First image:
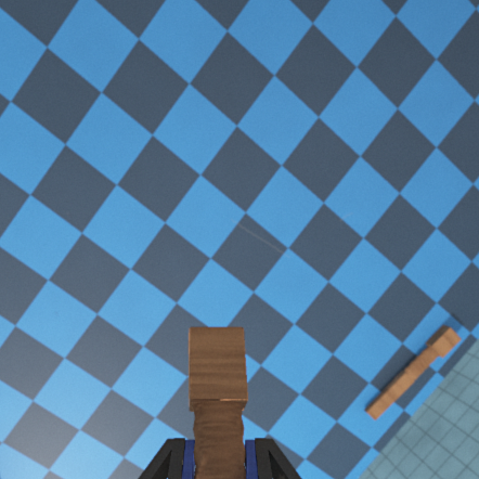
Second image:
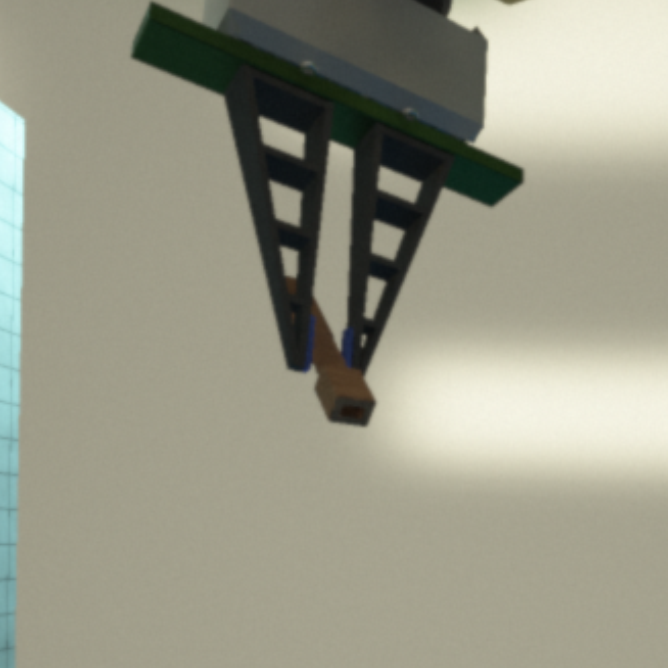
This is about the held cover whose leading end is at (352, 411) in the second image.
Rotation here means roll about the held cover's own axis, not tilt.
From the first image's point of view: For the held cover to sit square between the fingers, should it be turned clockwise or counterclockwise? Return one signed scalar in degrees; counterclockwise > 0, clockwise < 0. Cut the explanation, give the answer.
+5

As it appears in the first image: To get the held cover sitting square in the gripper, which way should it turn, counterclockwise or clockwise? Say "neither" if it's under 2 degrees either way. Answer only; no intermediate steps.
counterclockwise
